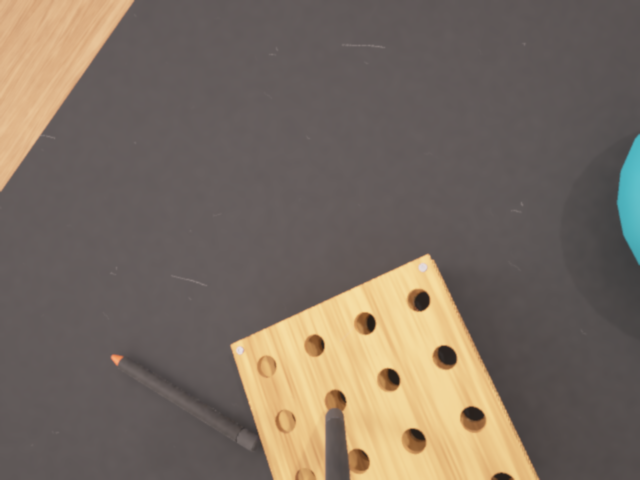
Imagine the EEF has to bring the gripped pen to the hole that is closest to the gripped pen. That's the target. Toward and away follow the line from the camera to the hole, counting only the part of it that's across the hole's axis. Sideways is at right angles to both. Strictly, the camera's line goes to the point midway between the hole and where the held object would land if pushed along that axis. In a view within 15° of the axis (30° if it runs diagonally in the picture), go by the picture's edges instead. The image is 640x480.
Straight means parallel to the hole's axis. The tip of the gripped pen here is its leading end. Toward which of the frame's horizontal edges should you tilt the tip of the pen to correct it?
Toward the bottom edge
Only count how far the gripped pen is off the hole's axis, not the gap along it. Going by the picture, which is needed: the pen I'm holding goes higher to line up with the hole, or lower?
higher
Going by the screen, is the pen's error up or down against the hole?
The error is down on the screen.
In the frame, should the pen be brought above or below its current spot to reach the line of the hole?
Above
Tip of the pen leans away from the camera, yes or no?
Yes
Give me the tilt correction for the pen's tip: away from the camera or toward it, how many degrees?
Toward the camera, 10°
